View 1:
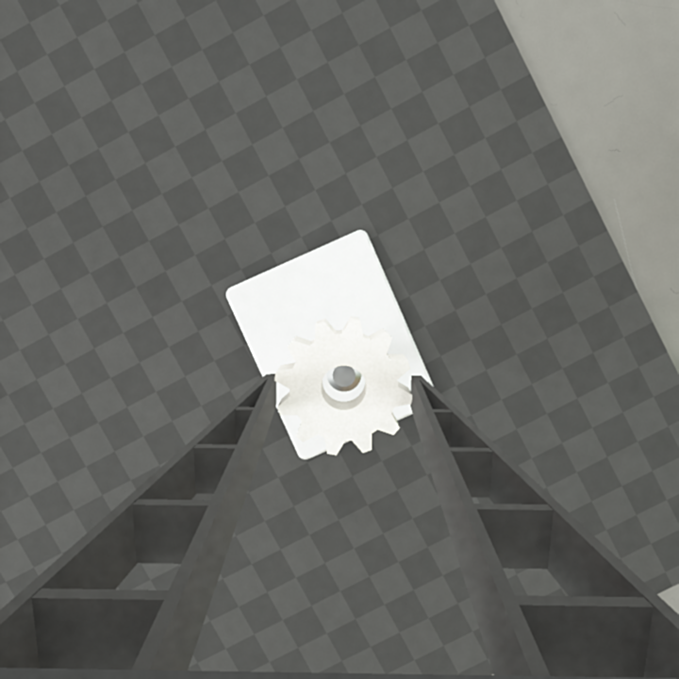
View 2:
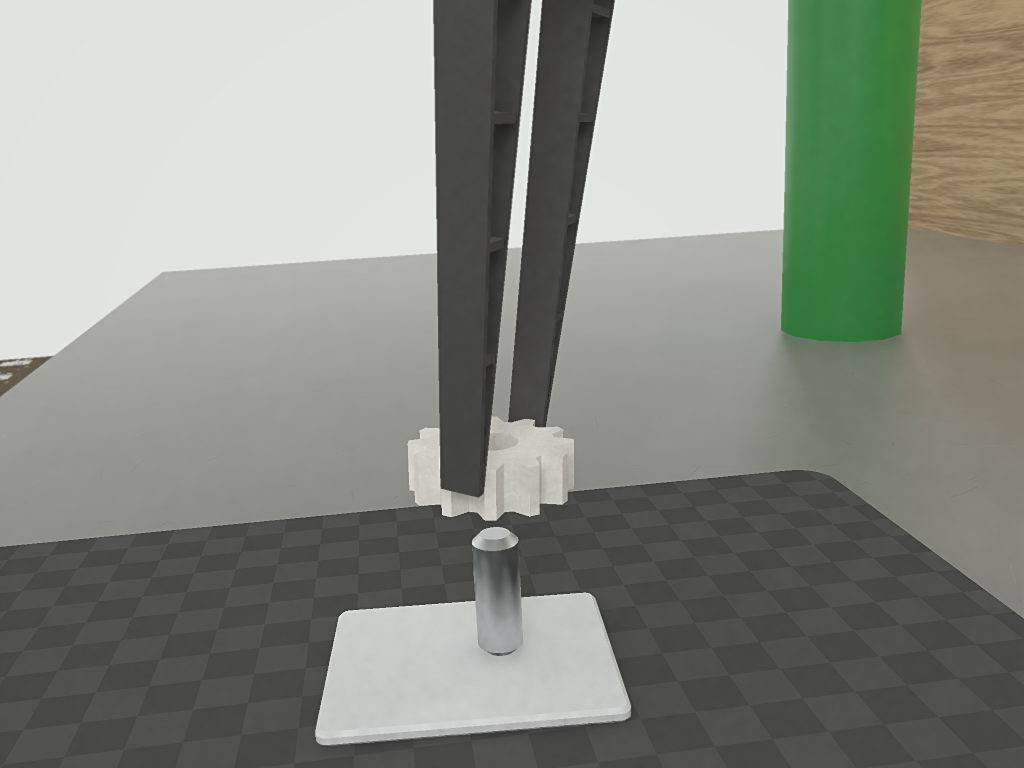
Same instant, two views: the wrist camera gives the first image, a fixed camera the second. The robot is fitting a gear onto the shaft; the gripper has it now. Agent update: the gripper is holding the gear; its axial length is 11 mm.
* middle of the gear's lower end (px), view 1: (343, 380)
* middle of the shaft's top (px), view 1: (344, 375)
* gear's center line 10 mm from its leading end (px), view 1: (343, 387)
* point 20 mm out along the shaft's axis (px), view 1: (343, 385)
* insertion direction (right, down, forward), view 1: [0.02, -0.08, 1.00]
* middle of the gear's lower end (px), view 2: (491, 487)
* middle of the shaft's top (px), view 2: (494, 533)
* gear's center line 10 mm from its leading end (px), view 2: (491, 445)
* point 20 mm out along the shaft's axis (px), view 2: (490, 450)
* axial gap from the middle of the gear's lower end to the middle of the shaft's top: 11 mm
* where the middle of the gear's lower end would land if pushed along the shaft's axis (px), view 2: (494, 533)
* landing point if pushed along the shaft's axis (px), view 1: (344, 374)
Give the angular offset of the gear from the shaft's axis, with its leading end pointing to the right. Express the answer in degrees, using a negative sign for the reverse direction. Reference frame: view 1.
0
